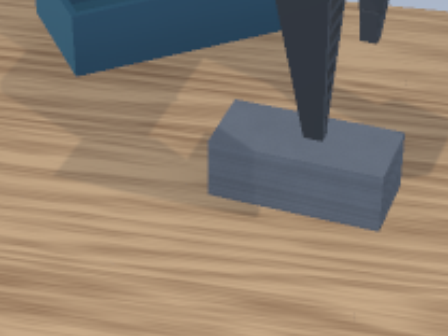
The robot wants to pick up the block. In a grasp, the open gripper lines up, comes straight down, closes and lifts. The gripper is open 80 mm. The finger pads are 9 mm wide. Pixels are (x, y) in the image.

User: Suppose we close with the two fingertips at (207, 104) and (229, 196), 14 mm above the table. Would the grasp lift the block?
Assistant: No.
